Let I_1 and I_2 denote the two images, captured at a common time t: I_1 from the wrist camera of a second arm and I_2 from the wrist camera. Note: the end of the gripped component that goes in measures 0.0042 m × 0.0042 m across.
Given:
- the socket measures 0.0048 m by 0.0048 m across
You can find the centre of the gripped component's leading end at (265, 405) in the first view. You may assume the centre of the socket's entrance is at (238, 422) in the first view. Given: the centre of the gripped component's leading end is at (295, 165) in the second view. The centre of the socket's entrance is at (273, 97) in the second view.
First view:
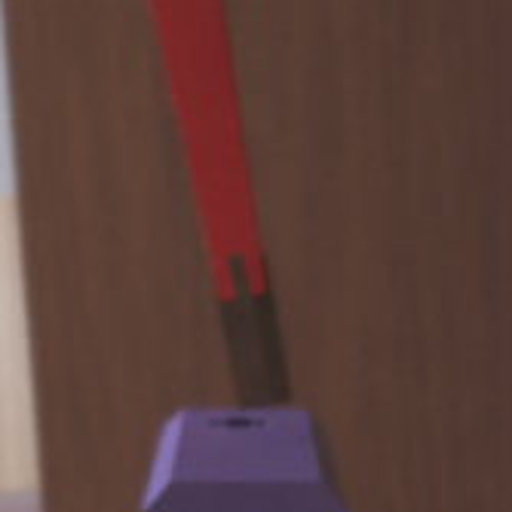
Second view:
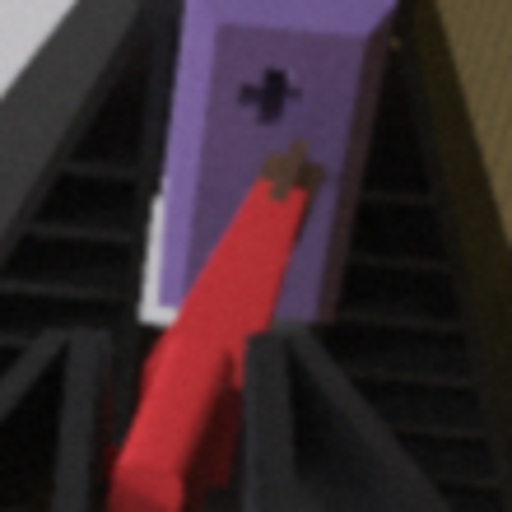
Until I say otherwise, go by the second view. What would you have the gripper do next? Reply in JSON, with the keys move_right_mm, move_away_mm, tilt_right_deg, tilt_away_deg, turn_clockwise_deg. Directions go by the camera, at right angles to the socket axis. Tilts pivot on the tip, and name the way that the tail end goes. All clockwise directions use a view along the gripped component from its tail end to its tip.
{"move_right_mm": -1.5, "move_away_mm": -4.3, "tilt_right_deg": 9, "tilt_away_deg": 16, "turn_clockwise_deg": -3}
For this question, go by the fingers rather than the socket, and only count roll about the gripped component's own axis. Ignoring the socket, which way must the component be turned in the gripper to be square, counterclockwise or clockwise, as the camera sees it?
It must be turned counterclockwise in the gripper.
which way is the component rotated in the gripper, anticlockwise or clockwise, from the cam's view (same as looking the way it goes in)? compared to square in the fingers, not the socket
clockwise
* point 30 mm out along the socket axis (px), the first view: (238, 6)
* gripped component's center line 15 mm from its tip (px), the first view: (227, 207)
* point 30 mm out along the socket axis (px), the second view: (272, 394)
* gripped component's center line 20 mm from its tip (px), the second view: (245, 285)
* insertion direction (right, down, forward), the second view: [0.06, -0.73, 0.69]
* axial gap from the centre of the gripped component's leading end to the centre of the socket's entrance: 0.0021 m
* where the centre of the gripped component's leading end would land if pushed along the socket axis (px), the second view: (295, 147)
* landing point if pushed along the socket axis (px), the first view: (265, 433)
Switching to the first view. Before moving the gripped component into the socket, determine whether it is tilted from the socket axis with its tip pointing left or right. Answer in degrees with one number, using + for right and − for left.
+11
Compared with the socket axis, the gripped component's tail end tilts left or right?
left
